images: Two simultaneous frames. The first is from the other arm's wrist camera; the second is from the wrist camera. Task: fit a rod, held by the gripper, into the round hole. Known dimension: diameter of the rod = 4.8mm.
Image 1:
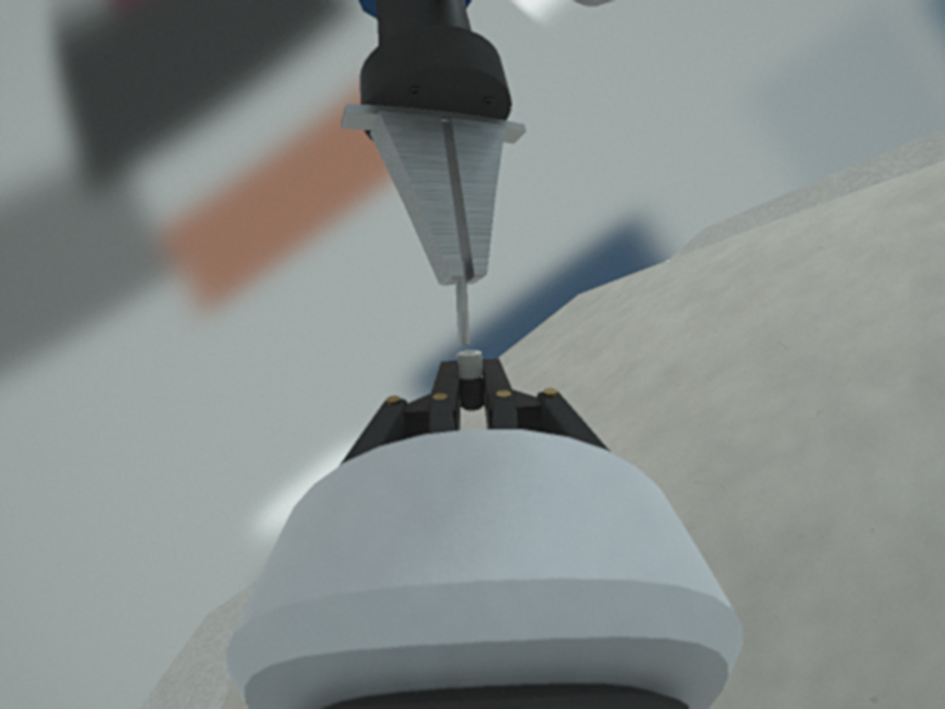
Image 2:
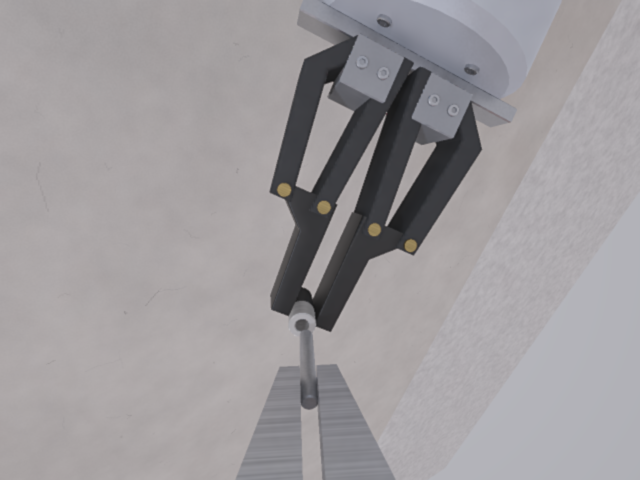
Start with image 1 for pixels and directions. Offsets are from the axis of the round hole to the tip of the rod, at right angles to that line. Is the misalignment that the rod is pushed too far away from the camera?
Yes
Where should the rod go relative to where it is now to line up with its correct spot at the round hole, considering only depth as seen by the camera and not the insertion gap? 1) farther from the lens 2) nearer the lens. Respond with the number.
2
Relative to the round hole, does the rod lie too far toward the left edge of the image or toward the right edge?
It lies too far toward the left edge.
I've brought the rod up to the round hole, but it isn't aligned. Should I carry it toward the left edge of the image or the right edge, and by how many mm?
The right edge, 2 mm
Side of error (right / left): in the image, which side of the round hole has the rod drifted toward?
Left
